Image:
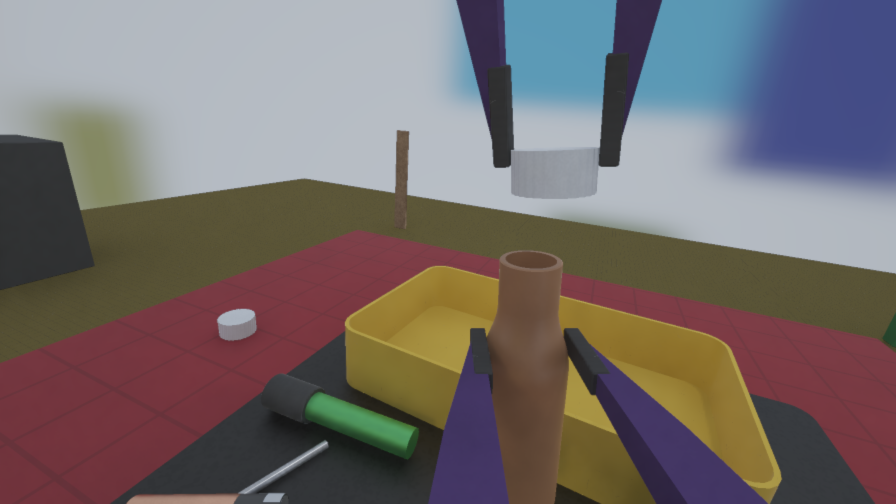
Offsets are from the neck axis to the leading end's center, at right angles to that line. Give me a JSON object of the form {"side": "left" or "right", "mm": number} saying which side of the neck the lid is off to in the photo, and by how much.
{"side": "right", "mm": 5.6}
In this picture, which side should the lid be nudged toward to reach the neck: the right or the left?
It should be nudged toward the left.
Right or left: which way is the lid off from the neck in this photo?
It's off to the right.
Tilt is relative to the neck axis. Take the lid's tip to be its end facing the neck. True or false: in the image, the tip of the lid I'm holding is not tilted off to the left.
True
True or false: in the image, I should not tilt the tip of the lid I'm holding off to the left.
False
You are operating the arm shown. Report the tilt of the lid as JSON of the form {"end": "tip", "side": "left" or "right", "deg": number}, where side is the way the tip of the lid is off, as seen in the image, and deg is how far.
{"end": "tip", "side": "right", "deg": 2}
